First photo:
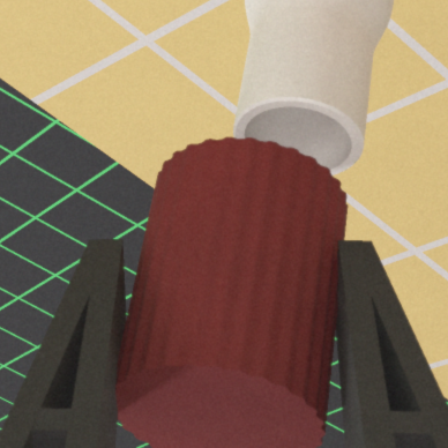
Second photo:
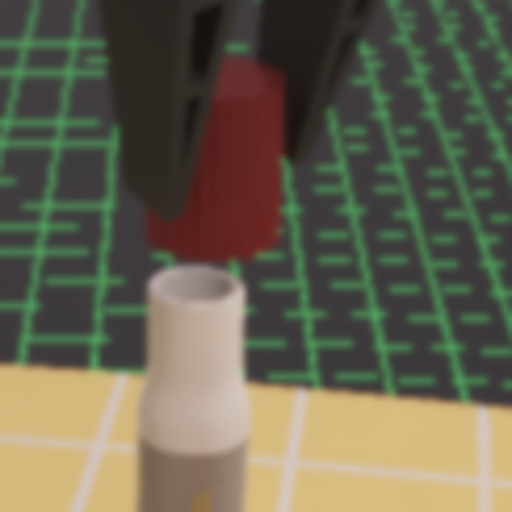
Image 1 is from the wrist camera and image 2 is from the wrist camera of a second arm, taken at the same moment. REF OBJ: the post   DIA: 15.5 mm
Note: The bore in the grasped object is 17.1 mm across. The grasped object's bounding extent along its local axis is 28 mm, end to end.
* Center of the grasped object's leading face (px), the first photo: (251, 196)
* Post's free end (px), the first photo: (297, 141)
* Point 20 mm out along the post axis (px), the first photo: (276, 287)
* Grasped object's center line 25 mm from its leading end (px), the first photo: (220, 394)
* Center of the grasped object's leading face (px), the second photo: (212, 235)
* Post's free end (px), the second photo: (196, 286)
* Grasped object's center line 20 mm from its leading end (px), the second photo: (213, 121)
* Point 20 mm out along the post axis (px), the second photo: (198, 173)
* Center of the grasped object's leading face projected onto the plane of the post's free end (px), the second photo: (211, 276)
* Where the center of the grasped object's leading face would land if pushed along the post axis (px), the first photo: (260, 144)

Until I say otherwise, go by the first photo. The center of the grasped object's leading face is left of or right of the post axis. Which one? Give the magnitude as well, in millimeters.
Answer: Left, 4 mm

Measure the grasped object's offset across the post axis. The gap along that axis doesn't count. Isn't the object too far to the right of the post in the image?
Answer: No

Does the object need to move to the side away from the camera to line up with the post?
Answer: No

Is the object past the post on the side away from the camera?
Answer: Yes

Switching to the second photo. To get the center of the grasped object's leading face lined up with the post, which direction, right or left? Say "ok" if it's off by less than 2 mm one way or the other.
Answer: Left

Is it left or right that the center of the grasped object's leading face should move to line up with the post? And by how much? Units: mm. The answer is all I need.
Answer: Left, 2 mm

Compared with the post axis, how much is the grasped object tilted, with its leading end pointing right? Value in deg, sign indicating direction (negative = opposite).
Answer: 0
